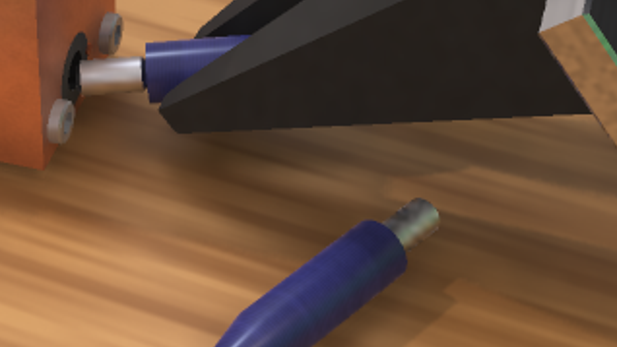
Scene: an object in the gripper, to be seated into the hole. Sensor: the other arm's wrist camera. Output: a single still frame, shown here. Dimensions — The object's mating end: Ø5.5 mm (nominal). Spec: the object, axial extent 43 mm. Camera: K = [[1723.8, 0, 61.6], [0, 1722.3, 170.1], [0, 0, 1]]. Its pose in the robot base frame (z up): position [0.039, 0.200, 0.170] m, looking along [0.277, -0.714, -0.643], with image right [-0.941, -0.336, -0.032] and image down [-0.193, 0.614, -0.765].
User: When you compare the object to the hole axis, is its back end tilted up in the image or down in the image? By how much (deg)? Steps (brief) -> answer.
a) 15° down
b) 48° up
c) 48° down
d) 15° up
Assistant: Tip at (76, 78)
10 mm back along its center line: (141, 73)
If it were straight, that would be at (138, 90)
The difference has a component of 16.8 px up in the image
At about 6.55 px/mm, that's 16.8 / 6.55 = 2.6 mm
Its back end leans asin(2.6 / 10) = 15° that way, so its tip points down in the image
Answer: d
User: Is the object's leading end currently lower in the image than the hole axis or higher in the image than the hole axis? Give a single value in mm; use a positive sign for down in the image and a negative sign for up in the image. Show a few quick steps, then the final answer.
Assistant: Tip at (76, 78), hole at (74, 70)
Gap along the axis ≈ 0.7 mm
Pushed straight in, it lands at (72, 77)
Its miss has a component of 7.4 px down in the image
Scale that way ≈ 6.49 px/mm
Offset = 7.4 / 6.49 = 1.1 mm
Answer: 1.1
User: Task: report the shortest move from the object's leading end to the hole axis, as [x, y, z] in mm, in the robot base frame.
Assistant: [0.0, -1.2, 0.5]
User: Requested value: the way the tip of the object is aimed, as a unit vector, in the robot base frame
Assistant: [0.95, 0.29, -0.10]
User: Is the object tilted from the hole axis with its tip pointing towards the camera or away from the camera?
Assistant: Towards
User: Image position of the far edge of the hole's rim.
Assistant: (80, 71)
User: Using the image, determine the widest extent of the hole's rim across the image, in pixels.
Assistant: 41 px
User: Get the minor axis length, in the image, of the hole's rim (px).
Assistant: 11 px
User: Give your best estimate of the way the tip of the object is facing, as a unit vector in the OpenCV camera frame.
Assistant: [-0.99, 0.07, 0.12]
